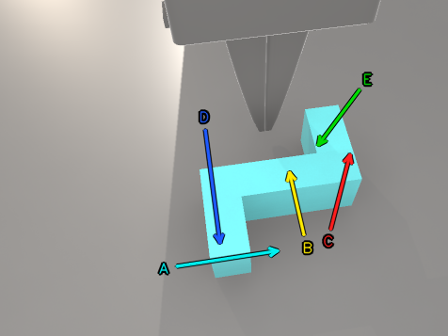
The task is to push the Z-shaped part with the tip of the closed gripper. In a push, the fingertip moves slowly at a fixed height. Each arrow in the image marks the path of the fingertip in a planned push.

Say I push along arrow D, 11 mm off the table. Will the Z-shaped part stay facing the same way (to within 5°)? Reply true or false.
false
